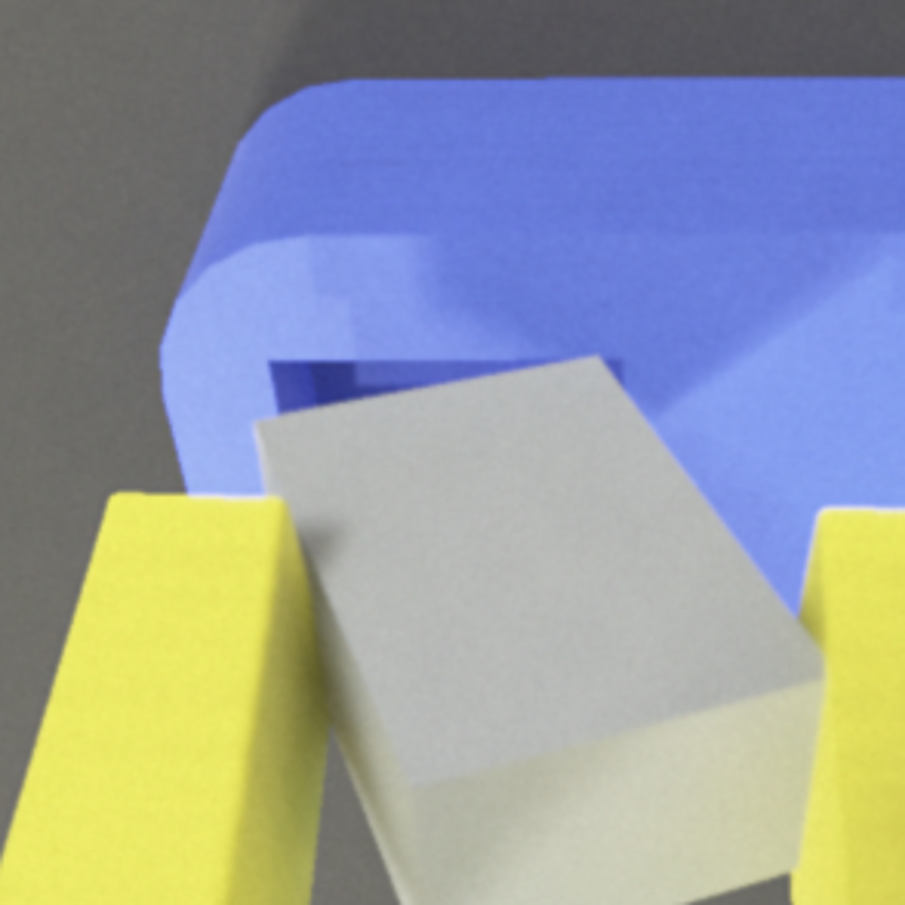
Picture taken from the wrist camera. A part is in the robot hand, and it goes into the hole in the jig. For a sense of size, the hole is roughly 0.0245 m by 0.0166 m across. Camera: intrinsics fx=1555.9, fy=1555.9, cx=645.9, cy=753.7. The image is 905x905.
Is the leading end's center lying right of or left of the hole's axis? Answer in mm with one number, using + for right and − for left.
-1.0
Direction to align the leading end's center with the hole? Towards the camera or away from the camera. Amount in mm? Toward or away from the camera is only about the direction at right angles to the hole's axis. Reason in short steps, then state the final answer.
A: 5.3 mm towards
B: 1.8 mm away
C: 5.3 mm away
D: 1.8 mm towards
Leading end at (438, 483), hole at (455, 460)
Gap along the axis ≈ 10.5 mm
Pushed straight in, it lands at (450, 395)
Its miss has a component of 62.9 px towards the camera
Scale that way ≈ 11.79 px/mm
Offset = 62.9 / 11.79 = 5.3 mm
=> C
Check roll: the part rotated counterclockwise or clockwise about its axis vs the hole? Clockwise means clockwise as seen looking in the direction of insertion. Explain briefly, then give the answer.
Across its leading end, its midline runs from (268, 518) to (596, 450)
Matched to the hole, that would run from (269, 522) to (596, 446)
So it's rolled about 2° clockwise
=> Clockwise
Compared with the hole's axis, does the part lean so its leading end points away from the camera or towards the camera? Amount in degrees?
Away, 5°
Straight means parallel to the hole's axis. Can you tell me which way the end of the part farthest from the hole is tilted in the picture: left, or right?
Right
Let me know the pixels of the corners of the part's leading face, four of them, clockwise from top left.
(252, 420), (597, 355), (596, 537), (284, 607)
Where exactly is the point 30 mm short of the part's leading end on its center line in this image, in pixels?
(606, 787)
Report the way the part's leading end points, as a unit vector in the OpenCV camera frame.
[-0.39, -0.65, 0.65]
